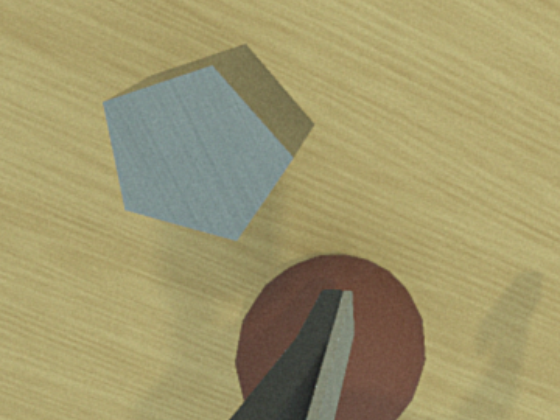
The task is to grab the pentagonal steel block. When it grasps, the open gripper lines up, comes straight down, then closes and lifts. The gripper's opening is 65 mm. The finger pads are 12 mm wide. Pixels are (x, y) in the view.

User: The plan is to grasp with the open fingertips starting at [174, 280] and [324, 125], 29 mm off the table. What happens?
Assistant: The fingers miss it, and close on air.
